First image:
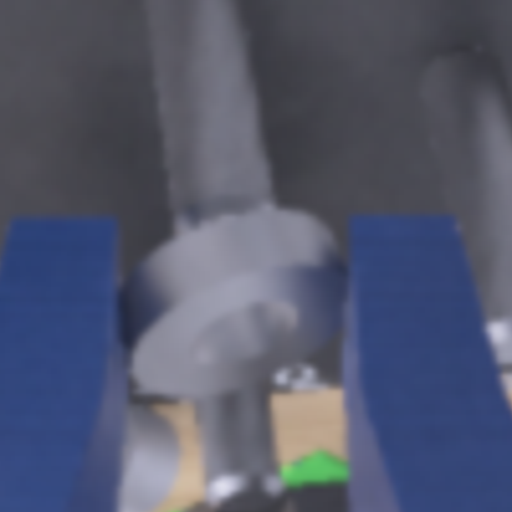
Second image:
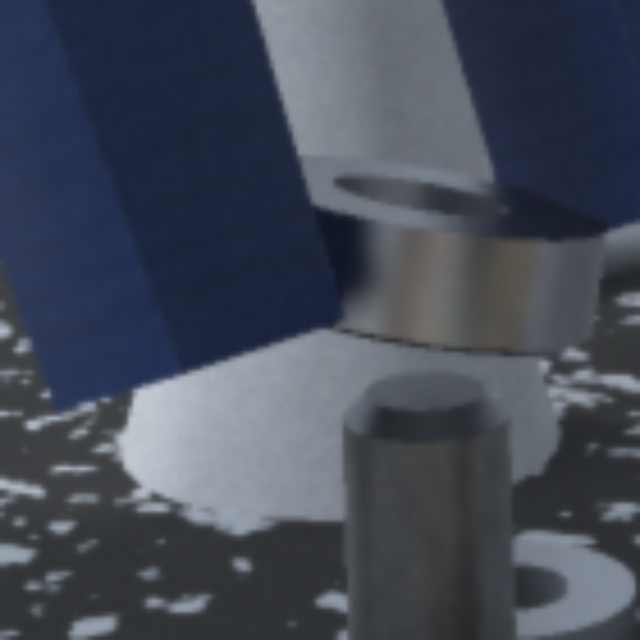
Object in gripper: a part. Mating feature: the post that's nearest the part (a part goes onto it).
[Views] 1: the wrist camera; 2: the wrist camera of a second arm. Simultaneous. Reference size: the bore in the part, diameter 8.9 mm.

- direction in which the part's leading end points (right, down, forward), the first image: [-0.32, -0.82, 0.46]
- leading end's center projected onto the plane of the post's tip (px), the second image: [405, 391]
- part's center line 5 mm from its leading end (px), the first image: [243, 328]
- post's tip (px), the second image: [425, 390]
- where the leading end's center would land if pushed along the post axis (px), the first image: [216, 233]
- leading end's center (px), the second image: [403, 306]
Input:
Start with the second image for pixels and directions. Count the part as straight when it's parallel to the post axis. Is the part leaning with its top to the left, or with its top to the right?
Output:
Top to the right
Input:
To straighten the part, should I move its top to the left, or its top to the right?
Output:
Top to the left
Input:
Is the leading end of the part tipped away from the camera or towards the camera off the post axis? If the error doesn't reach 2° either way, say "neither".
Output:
towards
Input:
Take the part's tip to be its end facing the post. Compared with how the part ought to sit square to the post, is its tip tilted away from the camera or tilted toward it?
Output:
Toward it
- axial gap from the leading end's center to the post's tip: 4.2 mm
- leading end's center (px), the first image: [222, 277]
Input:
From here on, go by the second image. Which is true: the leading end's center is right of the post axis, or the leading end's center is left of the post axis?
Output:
left
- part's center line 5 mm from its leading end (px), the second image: [419, 204]
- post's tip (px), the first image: [227, 234]
